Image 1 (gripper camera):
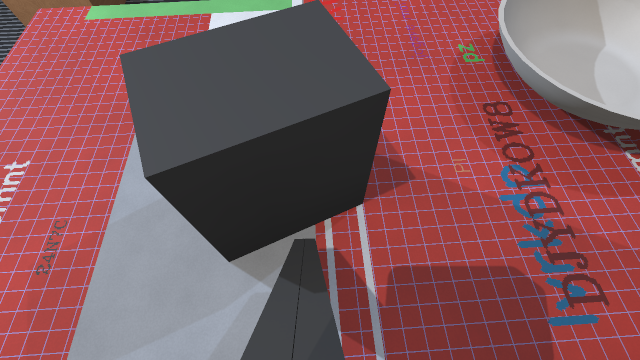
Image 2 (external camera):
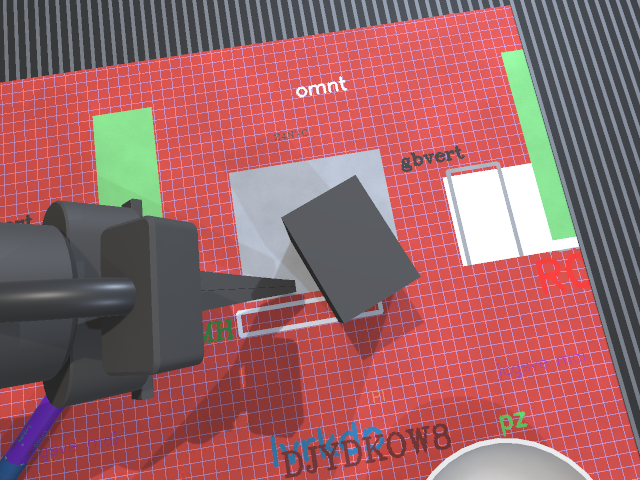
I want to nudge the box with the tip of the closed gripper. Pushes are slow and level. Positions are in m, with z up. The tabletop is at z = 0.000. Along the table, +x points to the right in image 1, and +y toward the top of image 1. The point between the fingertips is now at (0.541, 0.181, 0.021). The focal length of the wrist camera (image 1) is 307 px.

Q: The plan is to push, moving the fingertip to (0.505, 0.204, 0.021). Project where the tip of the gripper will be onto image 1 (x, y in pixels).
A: (227, 202)

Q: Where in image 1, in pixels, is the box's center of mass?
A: (268, 146)

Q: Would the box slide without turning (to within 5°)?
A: No.

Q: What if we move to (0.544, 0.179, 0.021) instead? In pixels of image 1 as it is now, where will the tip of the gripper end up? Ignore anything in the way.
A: (313, 257)

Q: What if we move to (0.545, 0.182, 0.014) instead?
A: (317, 256)

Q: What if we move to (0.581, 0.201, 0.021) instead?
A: (397, 207)

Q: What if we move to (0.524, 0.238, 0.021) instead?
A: (275, 141)
